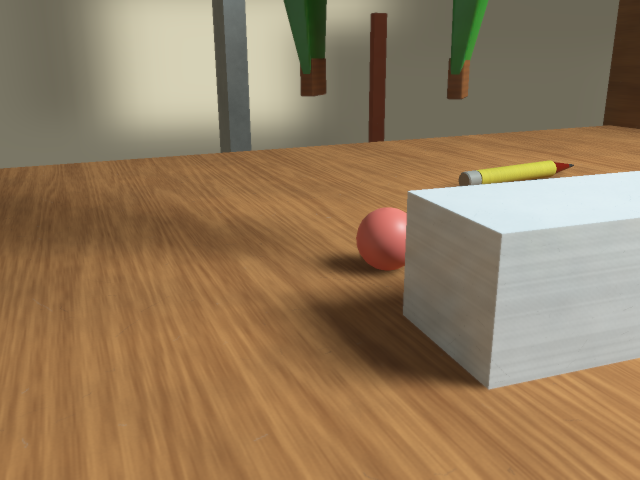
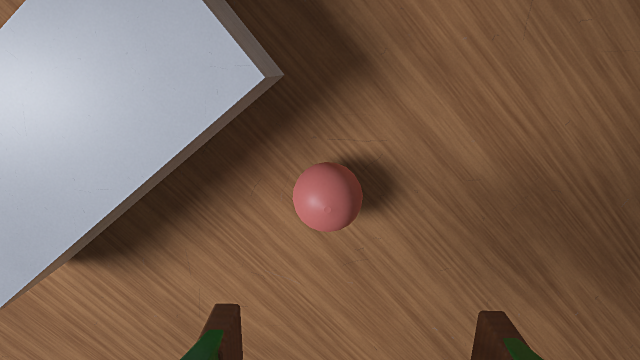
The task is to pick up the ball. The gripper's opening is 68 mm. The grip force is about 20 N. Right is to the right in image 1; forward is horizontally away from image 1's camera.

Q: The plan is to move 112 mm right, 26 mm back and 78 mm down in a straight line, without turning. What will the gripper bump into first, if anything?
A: The plastic block
